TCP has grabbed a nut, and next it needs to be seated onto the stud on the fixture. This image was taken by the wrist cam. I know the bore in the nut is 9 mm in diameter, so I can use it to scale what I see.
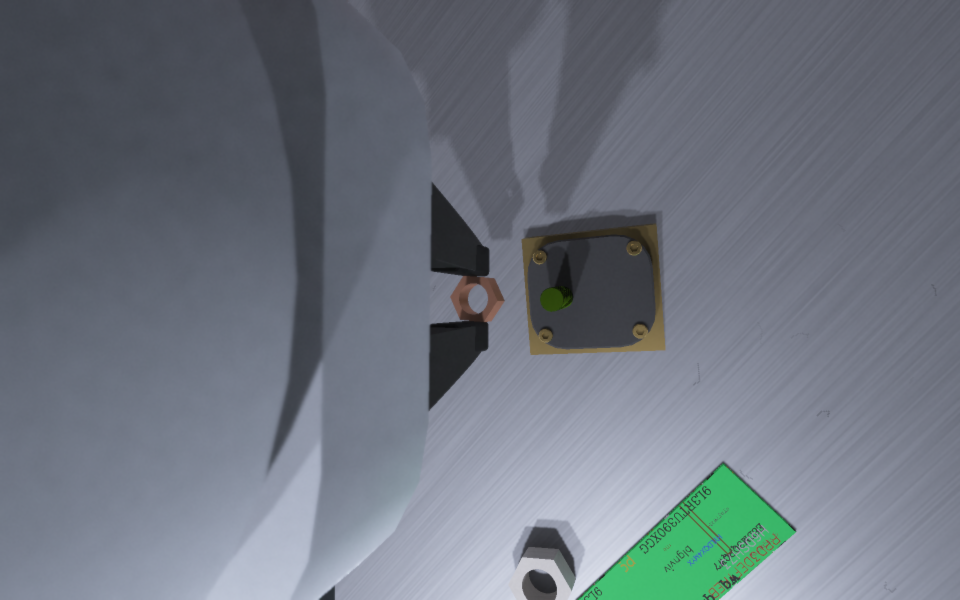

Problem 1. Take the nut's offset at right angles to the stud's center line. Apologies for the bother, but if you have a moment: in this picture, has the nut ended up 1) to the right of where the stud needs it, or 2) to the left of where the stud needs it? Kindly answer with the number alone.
2
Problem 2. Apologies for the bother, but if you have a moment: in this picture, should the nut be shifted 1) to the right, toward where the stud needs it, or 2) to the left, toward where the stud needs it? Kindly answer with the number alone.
1
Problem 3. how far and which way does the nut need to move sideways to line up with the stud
18 mm right
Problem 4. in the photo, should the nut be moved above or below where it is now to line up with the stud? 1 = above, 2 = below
2
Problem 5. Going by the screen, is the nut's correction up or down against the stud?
The correction is down on the screen.
